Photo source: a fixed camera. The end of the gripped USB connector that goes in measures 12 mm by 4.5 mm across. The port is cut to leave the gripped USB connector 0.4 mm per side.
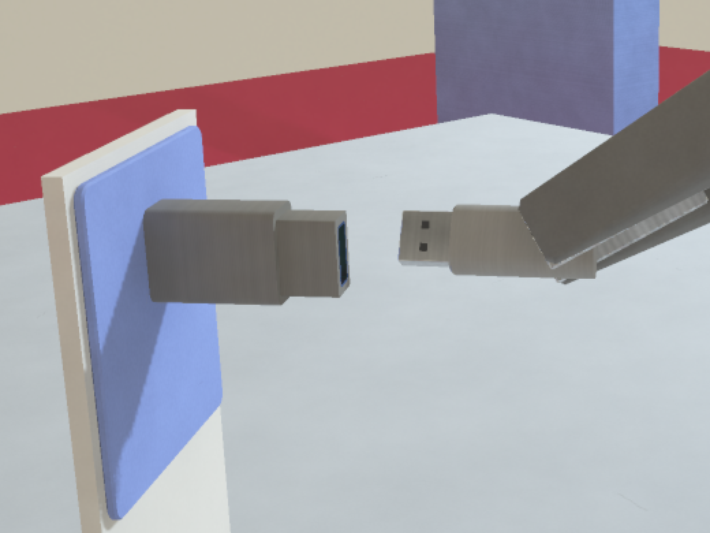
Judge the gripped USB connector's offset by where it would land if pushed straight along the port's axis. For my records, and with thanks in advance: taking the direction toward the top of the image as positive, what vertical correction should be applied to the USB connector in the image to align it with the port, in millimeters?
-3.8 mm

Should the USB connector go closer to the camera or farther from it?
Closer

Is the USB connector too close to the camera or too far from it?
Too far
